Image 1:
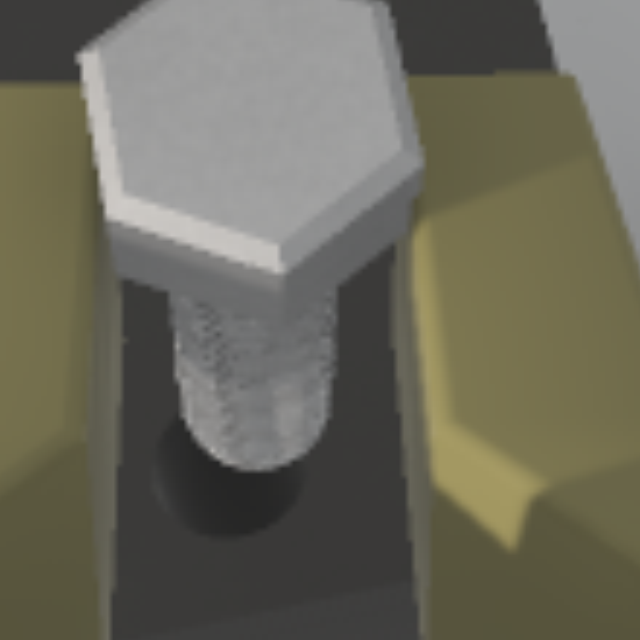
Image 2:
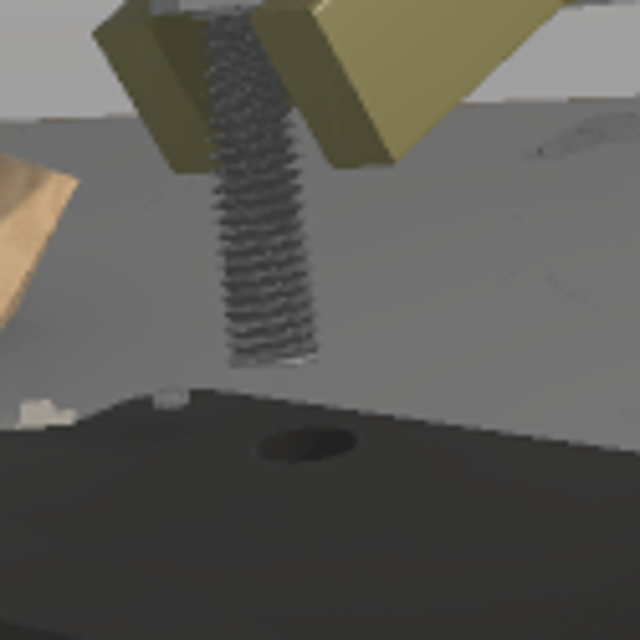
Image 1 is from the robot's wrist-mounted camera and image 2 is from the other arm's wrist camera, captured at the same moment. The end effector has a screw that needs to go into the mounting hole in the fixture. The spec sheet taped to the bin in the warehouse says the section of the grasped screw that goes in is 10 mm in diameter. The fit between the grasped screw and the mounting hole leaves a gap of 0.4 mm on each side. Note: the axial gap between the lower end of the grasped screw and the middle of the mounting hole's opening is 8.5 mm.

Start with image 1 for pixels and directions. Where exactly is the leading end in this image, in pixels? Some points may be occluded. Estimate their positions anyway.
[257, 400]

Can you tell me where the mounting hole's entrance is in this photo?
[230, 464]

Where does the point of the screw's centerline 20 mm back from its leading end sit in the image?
[254, 286]

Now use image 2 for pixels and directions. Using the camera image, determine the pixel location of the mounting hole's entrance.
[307, 444]

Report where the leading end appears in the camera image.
[275, 362]

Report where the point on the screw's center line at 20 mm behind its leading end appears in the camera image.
[255, 166]

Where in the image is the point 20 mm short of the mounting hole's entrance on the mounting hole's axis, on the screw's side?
[288, 255]

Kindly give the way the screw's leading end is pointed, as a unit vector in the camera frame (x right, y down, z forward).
[0.10, 0.99, 0.09]

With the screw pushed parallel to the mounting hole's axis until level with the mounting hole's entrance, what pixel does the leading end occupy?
[283, 441]

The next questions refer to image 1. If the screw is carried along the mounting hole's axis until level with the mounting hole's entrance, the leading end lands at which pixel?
[274, 453]

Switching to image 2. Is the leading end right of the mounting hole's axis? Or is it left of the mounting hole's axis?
Left

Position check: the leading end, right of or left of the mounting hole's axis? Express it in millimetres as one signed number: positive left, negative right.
2

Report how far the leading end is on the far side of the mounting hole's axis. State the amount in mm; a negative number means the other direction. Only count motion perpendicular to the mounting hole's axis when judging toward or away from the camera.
2

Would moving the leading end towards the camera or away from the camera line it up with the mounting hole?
Towards

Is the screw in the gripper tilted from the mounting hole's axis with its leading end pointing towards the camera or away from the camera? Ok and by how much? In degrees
9.5° towards

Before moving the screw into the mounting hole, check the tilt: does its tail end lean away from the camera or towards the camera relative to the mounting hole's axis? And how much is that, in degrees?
9.5° away
